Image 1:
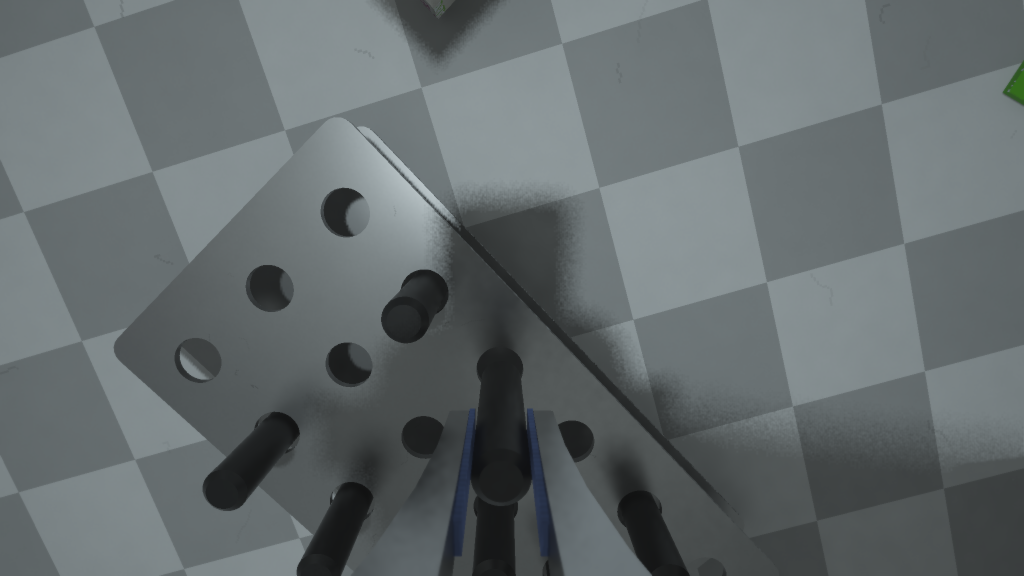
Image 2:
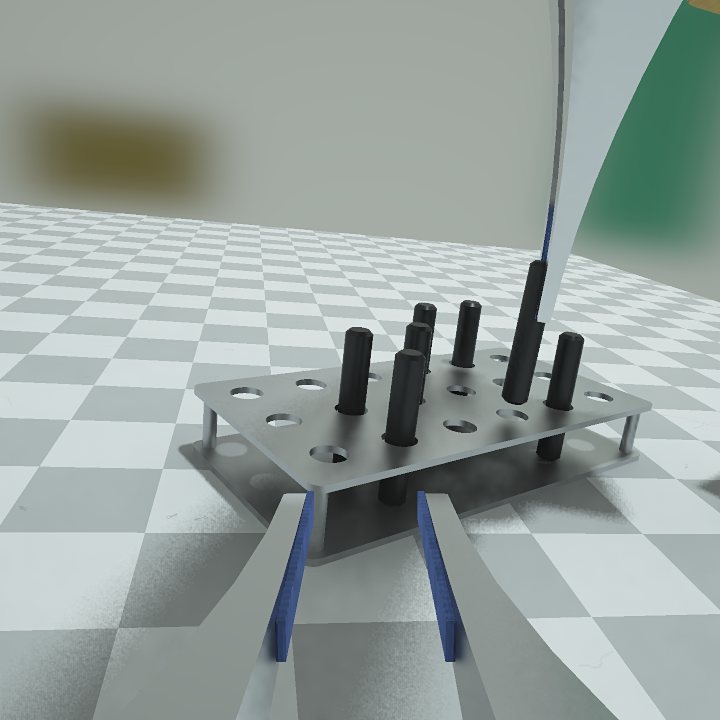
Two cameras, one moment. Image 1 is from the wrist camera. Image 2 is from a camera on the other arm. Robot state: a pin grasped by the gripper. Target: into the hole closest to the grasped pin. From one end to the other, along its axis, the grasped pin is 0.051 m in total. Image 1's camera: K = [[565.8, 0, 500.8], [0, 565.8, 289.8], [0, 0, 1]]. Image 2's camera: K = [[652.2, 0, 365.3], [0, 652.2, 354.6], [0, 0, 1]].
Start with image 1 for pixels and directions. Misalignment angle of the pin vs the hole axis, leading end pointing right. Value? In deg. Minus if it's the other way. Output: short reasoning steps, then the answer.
Leading end at [501, 378]
50 mm back along its center line: [501, 479]
If it were straight, that would be at [499, 490]
The difference has a component of 1.8 px right
At about 6.59 px/mm, that's 1.8 / 6.59 = 0.3 mm
Its rear end leans asin(0.3 / 50) = 0° that way
Final answer: 0

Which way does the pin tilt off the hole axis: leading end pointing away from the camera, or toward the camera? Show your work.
If it were straight, the pin would be seen about 20° from end-on
It's seen about 18° from end-on
Its rear end leans 20 - 18 = 2° toward the camera, so its leading end points away from the camera
Final answer: away

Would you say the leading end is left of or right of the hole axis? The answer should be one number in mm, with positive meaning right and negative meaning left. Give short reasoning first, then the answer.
Leading end at [501, 378], hole at [499, 369]
Gap along the axis ≈ 5.3 mm
Pushed straight in, it lands at [501, 371]
Its miss has a component of 1.6 px right
Scale that way ≈ 4.03 px/mm
Offset = 1.6 / 4.03 = 0.4 mm
Final answer: 0.4

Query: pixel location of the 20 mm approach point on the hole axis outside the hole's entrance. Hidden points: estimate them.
[499, 399]

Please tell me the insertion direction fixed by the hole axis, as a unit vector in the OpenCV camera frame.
[0.01, -0.19, 0.98]

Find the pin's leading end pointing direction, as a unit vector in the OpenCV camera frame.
[0.00, -0.15, 0.99]

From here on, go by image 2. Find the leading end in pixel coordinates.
[513, 401]

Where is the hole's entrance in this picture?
[512, 414]

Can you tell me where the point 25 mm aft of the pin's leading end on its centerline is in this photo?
[528, 334]

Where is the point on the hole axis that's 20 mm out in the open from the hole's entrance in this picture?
[521, 362]

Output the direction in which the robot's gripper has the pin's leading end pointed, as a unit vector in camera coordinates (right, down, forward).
[-0.14, 0.95, 0.29]

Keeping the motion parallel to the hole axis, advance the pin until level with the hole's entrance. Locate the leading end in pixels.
[511, 415]

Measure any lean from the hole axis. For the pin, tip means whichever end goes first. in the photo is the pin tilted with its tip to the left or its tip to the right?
left

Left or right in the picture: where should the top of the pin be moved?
Left
